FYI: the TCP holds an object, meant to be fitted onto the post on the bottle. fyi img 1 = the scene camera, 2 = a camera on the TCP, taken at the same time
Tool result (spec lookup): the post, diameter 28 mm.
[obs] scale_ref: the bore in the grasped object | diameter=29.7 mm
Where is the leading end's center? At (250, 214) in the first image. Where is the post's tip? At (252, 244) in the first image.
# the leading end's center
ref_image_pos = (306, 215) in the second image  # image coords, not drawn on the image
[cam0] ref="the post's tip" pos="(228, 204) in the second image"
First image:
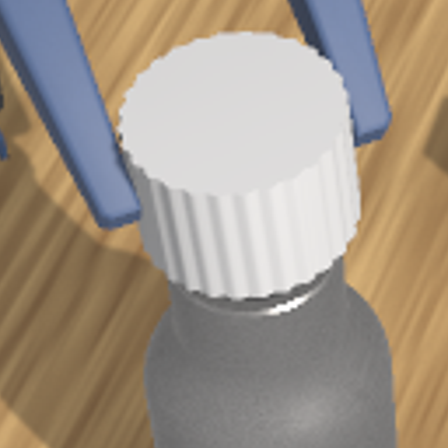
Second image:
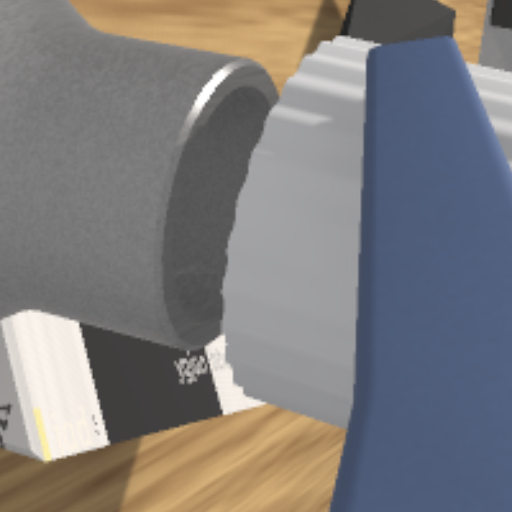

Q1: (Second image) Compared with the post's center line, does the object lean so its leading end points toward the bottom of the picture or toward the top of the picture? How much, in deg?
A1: 3 degrees up

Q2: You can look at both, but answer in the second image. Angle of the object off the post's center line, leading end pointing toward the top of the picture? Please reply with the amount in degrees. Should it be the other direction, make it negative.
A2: 3

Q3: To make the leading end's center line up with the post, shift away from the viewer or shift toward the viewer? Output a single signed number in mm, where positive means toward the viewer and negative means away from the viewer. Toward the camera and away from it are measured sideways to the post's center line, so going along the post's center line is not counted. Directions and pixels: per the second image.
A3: 0.4

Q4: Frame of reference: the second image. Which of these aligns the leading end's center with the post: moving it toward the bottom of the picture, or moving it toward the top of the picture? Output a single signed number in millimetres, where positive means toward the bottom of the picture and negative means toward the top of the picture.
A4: 0.5
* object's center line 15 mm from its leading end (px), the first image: (238, 146)
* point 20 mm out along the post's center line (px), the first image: (241, 158)
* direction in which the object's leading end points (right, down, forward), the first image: [0.09, 0.71, 0.70]
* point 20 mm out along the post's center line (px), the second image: (429, 248)
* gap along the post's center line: 7.8 mm
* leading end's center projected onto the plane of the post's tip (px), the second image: (231, 199)
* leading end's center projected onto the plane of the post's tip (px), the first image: (254, 247)
